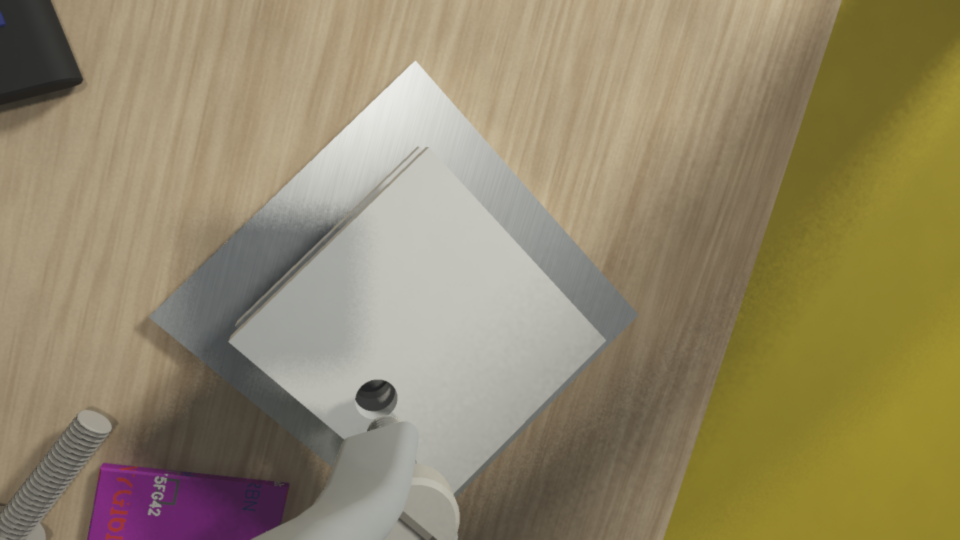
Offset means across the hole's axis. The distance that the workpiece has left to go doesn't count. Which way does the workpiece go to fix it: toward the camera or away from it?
Toward the camera, 5 mm.
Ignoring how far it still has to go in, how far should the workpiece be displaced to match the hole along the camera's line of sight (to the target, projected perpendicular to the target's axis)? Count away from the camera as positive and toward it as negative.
-5 mm
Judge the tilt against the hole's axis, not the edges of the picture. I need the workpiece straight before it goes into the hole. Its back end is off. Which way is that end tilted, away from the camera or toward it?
Toward the camera.
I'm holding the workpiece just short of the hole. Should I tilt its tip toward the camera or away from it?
Toward the camera.
